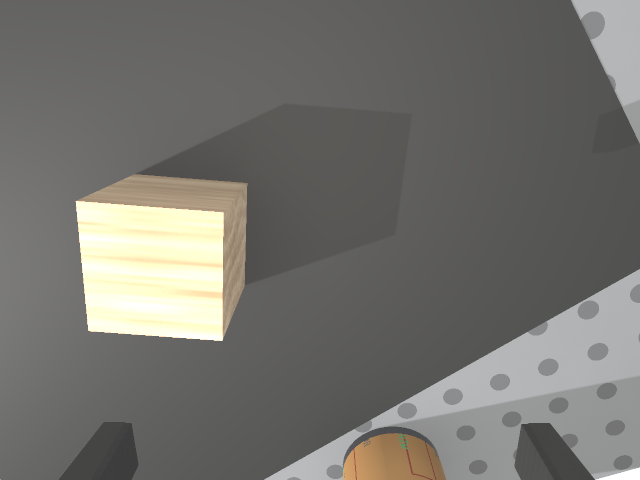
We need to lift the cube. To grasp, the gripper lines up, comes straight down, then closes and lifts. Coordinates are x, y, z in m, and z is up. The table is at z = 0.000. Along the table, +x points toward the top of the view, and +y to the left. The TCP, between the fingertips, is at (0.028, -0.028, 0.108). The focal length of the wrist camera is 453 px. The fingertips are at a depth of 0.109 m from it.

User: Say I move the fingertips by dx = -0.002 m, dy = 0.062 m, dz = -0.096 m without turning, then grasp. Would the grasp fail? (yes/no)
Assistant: no
